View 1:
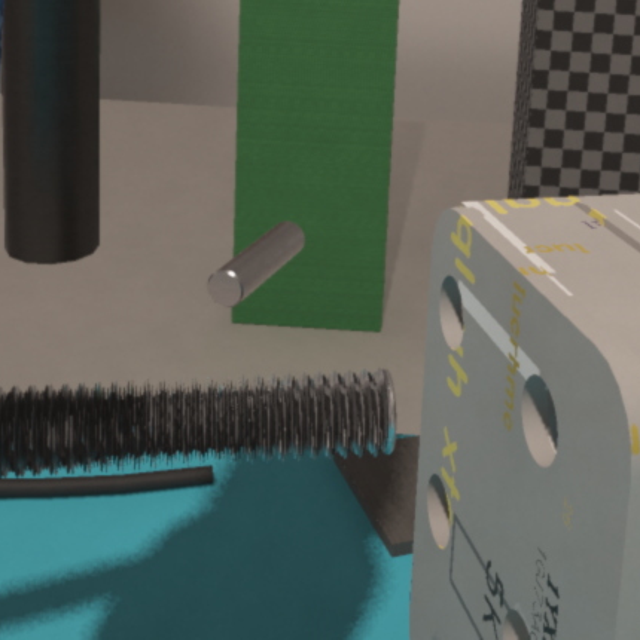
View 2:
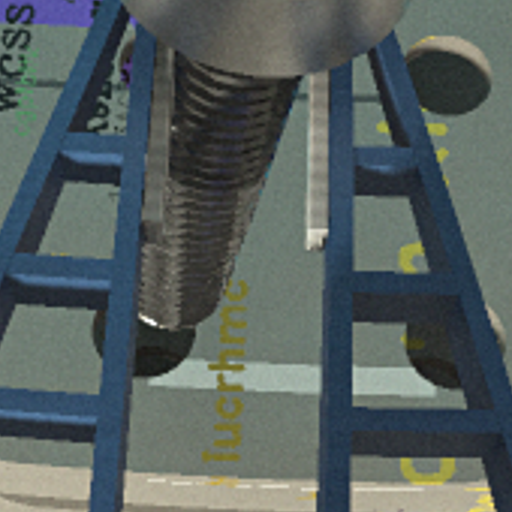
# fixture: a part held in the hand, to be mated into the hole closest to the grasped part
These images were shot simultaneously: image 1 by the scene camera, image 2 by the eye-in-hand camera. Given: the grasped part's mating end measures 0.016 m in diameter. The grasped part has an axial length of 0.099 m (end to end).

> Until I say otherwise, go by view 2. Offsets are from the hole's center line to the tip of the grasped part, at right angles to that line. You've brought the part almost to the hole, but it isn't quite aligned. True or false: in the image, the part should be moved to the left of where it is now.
True
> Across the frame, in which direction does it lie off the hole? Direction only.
right
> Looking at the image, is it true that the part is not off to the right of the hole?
No
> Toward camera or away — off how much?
2.9 mm toward the camera.
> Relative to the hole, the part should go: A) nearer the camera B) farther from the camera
B
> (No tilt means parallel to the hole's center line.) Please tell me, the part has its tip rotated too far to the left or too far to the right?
Too far to the left.
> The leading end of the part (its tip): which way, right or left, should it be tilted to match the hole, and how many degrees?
Right, 6.7°
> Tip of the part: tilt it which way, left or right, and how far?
6.7° to the right
